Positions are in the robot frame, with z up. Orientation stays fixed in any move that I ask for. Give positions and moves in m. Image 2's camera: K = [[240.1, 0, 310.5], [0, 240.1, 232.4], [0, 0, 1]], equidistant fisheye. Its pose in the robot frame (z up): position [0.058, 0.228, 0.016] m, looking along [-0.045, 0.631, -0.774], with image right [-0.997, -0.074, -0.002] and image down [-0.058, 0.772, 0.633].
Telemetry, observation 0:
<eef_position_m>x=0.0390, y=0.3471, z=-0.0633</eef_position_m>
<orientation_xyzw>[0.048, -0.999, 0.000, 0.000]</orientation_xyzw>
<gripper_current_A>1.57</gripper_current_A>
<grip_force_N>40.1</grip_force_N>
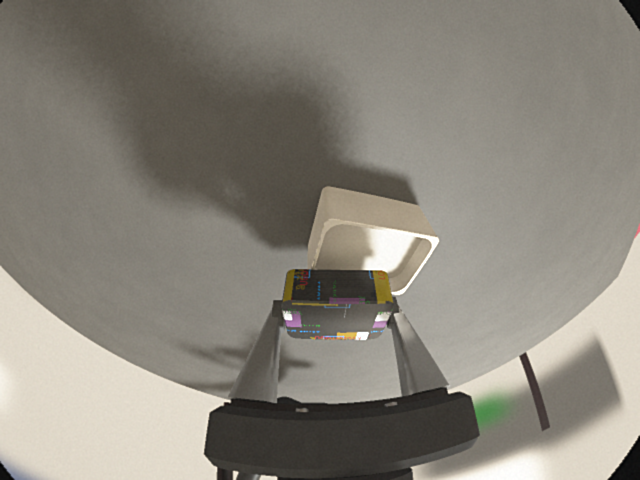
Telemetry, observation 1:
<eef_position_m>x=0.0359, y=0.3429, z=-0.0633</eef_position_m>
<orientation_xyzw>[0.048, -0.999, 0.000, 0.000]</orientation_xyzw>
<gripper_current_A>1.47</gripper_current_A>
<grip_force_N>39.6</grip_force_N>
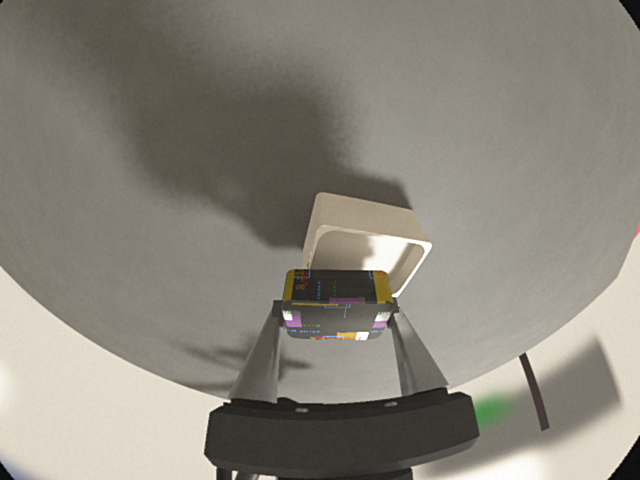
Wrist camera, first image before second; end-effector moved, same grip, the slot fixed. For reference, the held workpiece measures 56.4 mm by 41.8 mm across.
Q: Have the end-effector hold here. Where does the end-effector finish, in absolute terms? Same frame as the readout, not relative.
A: x=0.0359, y=0.3429, z=-0.0633

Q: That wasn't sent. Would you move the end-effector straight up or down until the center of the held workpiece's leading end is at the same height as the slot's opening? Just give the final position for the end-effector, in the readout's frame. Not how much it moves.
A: x=0.0359, y=0.3429, z=-0.0681
